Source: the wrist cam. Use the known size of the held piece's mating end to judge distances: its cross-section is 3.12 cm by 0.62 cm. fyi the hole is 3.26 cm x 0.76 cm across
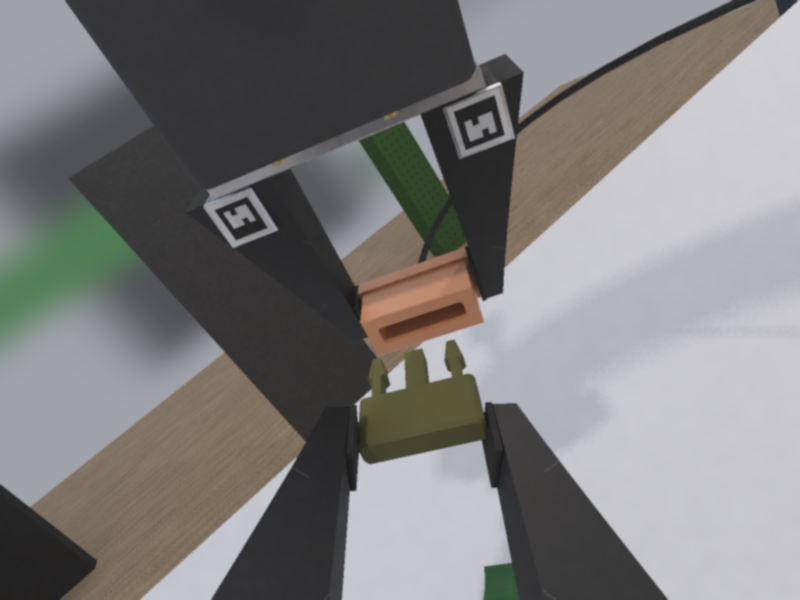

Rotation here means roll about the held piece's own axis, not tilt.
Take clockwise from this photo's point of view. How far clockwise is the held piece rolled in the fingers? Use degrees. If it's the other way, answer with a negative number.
-16
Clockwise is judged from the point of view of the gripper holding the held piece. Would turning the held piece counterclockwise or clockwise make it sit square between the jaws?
Clockwise
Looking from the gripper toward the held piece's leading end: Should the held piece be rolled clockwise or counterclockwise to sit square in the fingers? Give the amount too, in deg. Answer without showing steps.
Clockwise, 16 degrees
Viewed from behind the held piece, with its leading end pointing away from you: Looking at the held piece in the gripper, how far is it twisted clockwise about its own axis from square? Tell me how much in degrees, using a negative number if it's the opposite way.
-16
